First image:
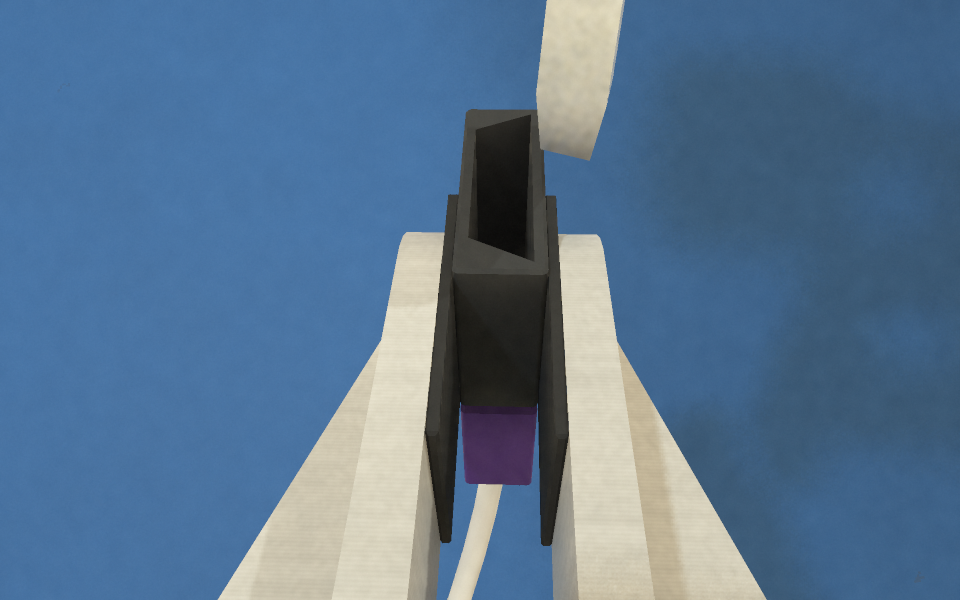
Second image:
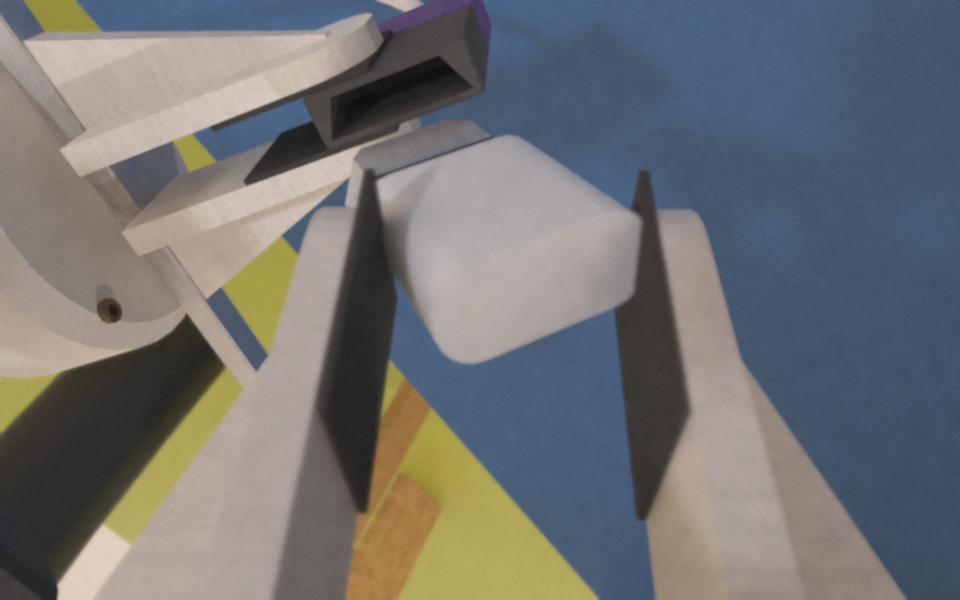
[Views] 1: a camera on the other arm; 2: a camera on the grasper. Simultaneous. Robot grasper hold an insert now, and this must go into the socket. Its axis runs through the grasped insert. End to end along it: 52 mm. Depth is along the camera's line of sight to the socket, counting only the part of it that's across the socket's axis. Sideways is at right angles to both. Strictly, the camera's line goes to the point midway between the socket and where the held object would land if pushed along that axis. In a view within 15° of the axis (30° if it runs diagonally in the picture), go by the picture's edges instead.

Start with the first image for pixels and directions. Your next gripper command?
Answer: Tilt the insert's tail end 4 degrees left and 24 degrees toward the camera, pivoting on its leading end. Turn it 10 degrees counterclockwise, as seen from its tail end. Move the insert 7.4 mm left. Then guide it straight in.
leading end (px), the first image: [571, 139]
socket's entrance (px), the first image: [502, 179]
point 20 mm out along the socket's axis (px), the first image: [504, 9]
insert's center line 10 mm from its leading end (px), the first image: [584, 42]
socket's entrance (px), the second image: [392, 96]
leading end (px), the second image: [407, 148]
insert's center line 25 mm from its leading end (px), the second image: [459, 201]
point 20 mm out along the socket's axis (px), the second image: [373, 141]
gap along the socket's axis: 5.5 mm
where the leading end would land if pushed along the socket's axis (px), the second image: [411, 136]
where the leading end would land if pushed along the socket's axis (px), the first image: [567, 179]
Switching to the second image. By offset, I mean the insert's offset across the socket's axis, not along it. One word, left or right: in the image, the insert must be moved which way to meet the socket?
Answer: left
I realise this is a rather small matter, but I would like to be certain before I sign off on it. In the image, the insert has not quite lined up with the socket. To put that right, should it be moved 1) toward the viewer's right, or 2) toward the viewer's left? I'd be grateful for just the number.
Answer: 2
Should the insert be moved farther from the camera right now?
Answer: No
